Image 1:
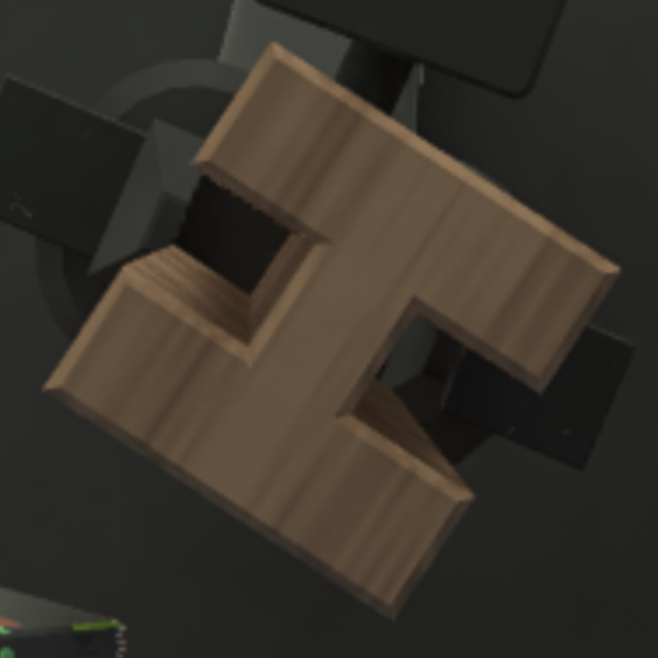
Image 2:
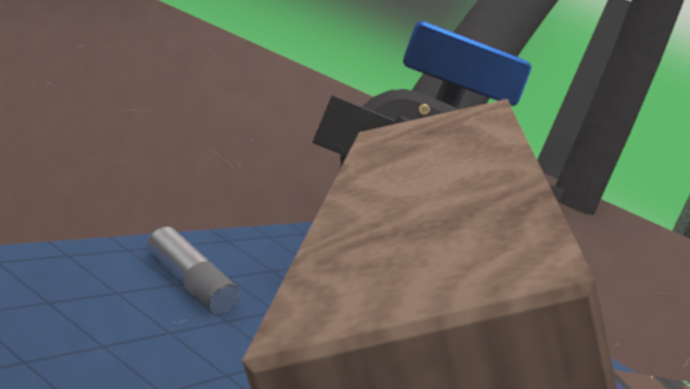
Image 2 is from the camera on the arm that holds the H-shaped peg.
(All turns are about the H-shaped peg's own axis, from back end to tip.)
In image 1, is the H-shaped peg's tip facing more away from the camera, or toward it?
Toward

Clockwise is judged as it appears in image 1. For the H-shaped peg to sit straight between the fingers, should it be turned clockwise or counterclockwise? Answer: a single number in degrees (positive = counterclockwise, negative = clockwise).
+10

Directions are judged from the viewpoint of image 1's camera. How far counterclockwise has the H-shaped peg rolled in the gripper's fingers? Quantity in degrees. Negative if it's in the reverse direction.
-10
